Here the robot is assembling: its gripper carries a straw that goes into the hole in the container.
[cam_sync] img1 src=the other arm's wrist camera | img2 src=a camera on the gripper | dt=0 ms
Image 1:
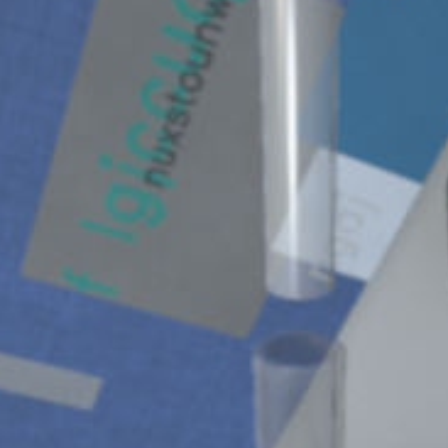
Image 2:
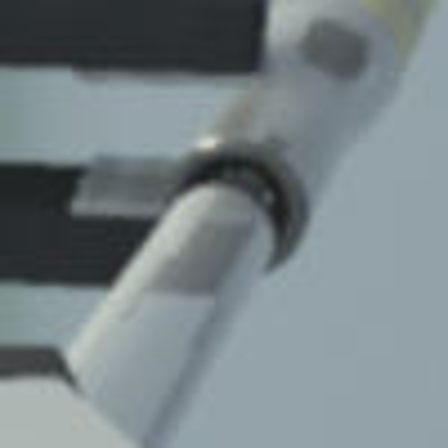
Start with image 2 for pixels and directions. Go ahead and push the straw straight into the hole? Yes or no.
Yes. It's lined up and straight, so push it straight in.
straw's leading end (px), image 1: [301, 286]
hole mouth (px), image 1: [299, 348]
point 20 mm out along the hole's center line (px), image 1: [298, 204]
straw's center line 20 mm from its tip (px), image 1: [300, 132]
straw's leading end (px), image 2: [218, 238]
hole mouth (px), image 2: [233, 209]
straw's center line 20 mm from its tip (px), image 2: [176, 305]
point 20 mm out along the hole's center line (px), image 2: [194, 270]
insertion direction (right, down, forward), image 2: [0.34, -0.16, 0.93]
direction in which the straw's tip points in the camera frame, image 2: [0.34, -0.16, 0.93]
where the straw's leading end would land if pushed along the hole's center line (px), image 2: [235, 212]
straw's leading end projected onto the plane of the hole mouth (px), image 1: [301, 347]
